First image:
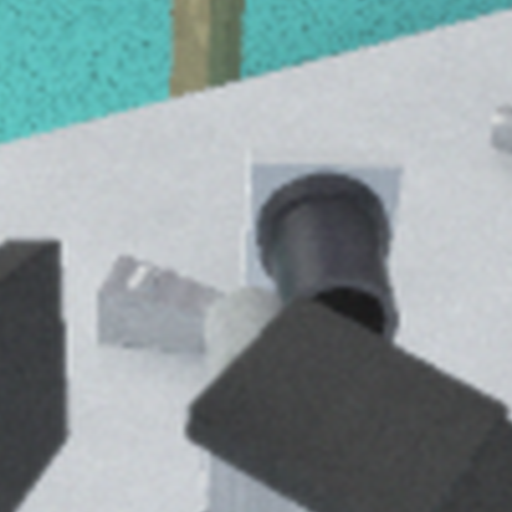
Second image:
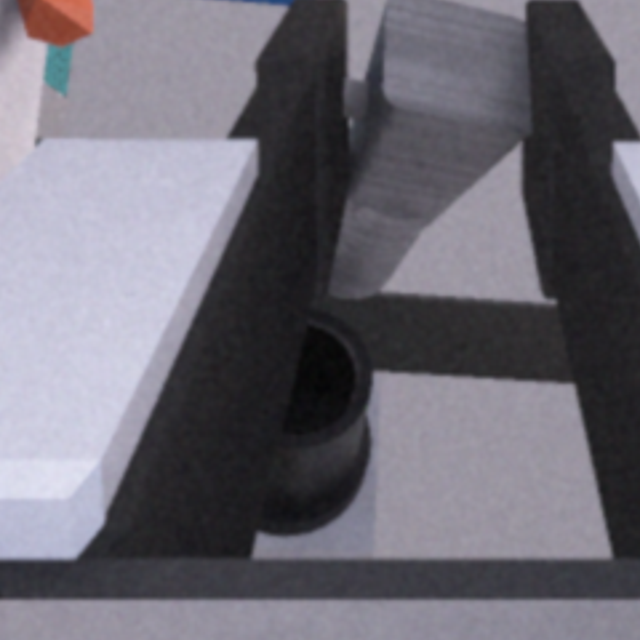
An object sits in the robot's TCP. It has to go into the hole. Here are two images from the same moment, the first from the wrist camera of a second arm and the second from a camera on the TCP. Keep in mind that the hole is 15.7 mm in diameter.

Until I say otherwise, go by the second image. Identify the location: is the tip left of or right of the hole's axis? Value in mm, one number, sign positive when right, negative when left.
3.5
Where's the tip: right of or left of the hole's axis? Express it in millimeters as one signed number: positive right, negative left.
3.5
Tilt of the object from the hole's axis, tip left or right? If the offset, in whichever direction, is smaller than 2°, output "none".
left
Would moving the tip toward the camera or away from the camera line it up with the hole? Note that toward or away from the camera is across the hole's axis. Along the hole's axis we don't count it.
toward
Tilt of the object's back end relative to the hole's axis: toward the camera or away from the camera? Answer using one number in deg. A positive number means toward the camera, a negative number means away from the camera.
-1
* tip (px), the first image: [248, 318]
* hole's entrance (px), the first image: [339, 325]
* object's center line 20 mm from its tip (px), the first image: [258, 381]
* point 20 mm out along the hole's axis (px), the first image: [354, 408]
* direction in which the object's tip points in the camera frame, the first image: [-0.17, -0.46, 0.87]
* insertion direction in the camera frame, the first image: [-0.15, -0.63, 0.76]
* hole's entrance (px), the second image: [298, 375]
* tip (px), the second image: [341, 261]
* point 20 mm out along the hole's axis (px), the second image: [307, 304]
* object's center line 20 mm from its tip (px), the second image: [385, 188]
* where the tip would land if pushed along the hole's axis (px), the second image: [339, 274]
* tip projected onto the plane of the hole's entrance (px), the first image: [247, 304]
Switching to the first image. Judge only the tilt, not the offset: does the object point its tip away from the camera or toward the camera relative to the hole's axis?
away
